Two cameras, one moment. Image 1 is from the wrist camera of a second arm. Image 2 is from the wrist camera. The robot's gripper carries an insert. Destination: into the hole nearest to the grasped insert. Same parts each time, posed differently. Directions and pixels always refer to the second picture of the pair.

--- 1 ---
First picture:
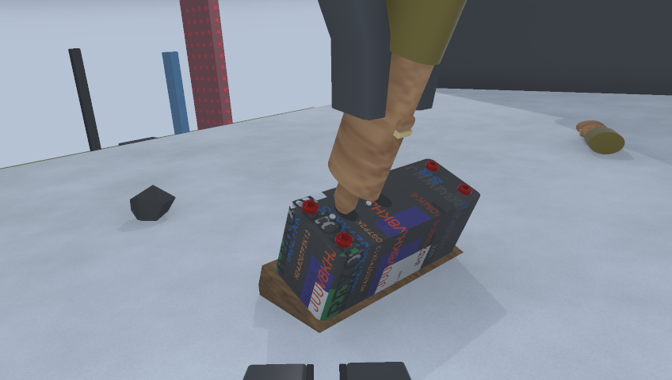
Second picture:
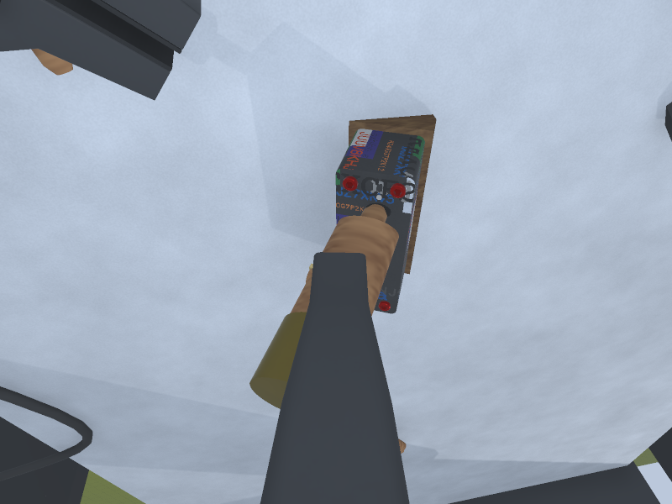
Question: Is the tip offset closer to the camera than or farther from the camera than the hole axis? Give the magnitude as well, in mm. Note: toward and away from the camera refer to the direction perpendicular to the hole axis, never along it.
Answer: closer, 2.7 mm

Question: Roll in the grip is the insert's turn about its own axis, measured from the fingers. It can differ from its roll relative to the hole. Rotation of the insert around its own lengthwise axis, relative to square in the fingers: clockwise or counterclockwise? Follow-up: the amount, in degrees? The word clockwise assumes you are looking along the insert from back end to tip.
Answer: 0°

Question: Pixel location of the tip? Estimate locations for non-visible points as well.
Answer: [377, 208]

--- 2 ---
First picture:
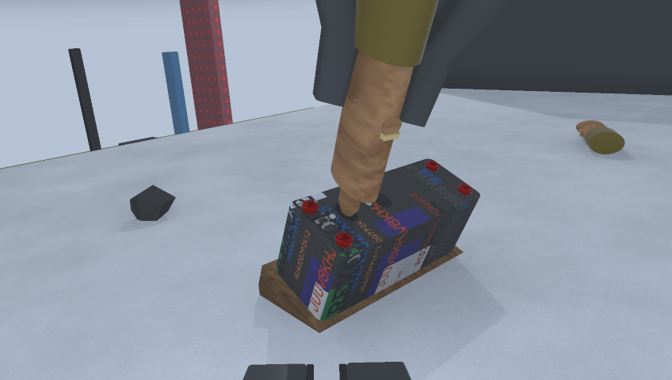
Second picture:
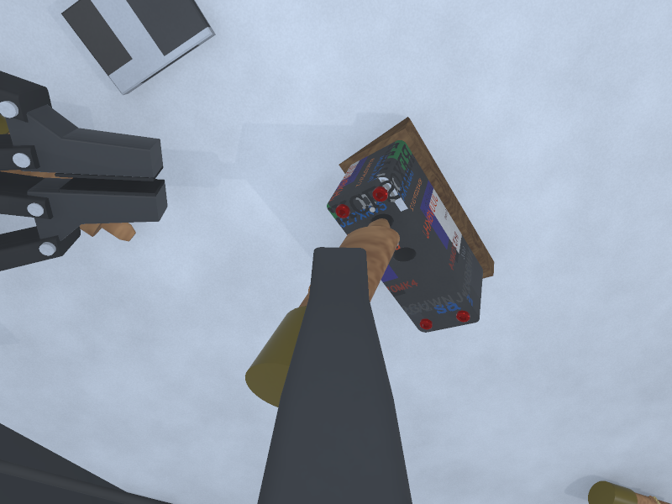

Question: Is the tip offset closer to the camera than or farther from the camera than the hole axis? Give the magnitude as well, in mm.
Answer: farther, 0.1 mm

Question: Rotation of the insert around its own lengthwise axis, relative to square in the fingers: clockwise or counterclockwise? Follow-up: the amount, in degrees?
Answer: counterclockwise, 29°

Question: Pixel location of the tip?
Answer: [381, 222]
